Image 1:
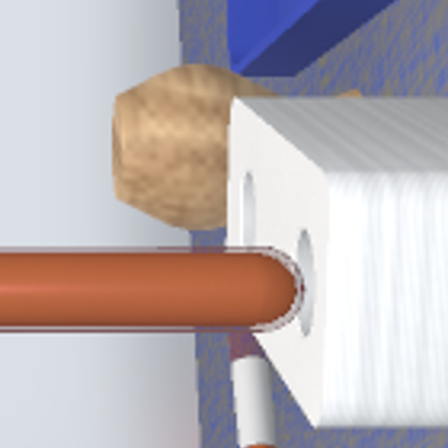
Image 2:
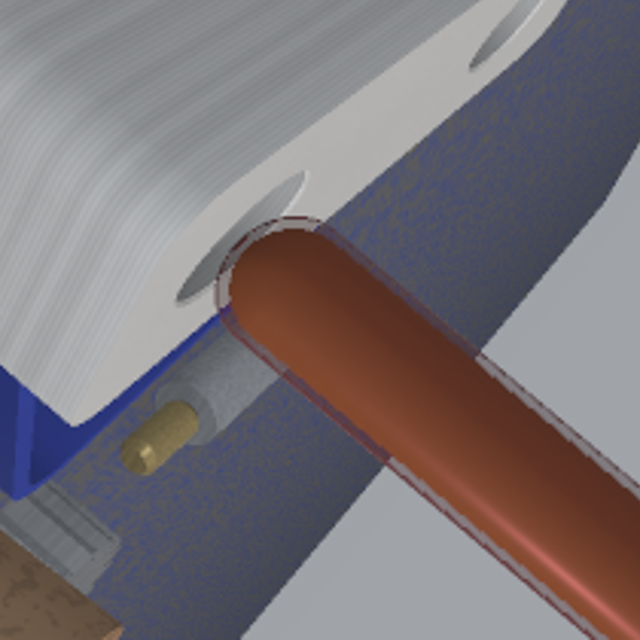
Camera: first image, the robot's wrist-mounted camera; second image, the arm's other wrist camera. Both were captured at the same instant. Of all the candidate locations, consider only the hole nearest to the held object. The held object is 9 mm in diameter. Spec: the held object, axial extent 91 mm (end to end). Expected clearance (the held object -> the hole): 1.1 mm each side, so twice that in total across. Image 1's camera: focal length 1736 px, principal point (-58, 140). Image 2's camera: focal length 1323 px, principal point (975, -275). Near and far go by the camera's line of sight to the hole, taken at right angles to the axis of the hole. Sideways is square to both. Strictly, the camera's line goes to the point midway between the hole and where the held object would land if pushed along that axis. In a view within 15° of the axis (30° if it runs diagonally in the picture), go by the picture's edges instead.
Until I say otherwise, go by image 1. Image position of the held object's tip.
(303, 288)

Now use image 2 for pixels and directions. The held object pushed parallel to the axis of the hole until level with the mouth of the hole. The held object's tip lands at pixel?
(238, 241)

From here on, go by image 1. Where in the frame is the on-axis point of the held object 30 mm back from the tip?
(16, 288)

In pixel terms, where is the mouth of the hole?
(302, 282)

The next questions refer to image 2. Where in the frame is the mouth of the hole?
(245, 236)

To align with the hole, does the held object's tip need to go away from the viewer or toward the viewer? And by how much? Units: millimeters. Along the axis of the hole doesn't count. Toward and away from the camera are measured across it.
Away, 0.9 mm

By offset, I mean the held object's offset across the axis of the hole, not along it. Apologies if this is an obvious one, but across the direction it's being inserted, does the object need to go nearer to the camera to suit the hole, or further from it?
further

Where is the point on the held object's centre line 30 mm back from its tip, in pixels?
(553, 507)

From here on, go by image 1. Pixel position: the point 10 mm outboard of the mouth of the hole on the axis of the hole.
(207, 282)

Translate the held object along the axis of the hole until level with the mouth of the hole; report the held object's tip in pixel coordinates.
(304, 288)

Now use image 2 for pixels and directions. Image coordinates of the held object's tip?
(239, 242)

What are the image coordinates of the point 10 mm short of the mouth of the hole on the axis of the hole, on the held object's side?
(348, 323)

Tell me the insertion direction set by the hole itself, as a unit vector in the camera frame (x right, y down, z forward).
[-0.78, -0.62, 0.05]

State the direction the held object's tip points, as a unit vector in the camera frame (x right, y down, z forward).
[-0.78, -0.62, 0.05]
